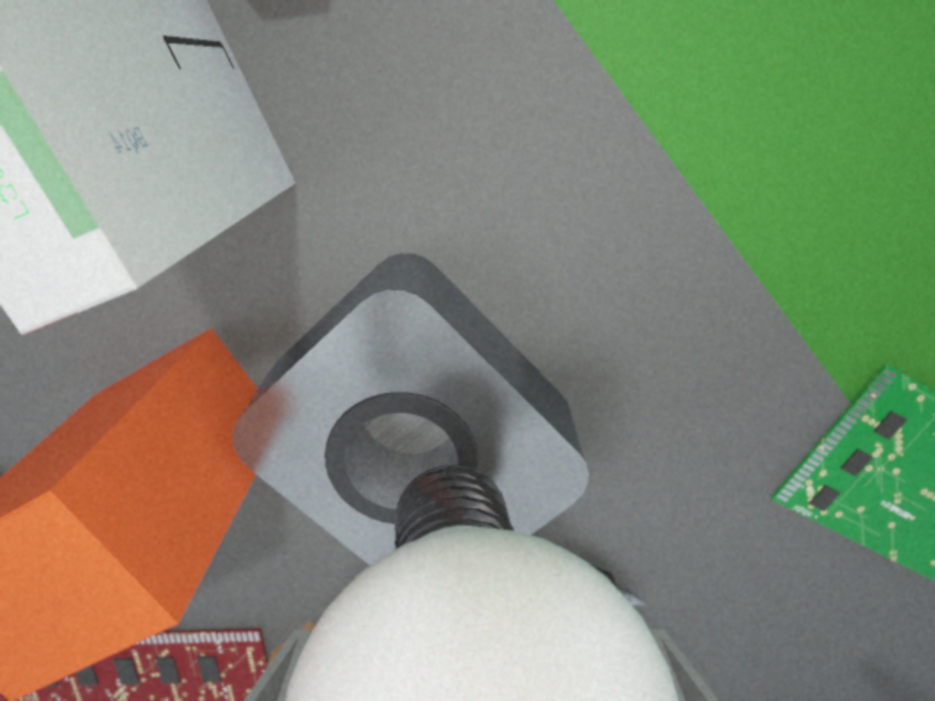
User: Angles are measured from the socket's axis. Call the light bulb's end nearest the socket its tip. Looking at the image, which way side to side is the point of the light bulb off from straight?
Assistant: Left
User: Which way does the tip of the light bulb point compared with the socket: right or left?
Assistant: Left
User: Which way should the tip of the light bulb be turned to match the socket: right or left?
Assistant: Right
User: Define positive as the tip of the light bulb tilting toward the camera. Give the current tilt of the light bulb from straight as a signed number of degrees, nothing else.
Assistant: -5.9
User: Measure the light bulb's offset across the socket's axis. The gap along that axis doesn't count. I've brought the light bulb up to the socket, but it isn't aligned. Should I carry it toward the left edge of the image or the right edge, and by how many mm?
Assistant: The left edge, 12.5 mm
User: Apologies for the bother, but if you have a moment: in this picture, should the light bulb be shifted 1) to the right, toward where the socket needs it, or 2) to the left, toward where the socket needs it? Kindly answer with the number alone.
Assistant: 2
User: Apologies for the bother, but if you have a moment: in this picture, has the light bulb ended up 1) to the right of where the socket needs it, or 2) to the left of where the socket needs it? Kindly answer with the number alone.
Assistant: 1
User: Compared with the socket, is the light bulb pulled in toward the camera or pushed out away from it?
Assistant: Pushed out
